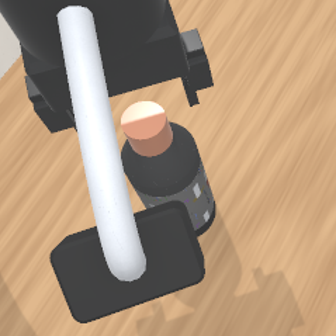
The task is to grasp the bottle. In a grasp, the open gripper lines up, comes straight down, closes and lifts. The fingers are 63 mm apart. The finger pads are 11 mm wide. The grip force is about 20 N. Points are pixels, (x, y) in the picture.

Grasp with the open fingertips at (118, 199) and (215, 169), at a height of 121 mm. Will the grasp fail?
Yes
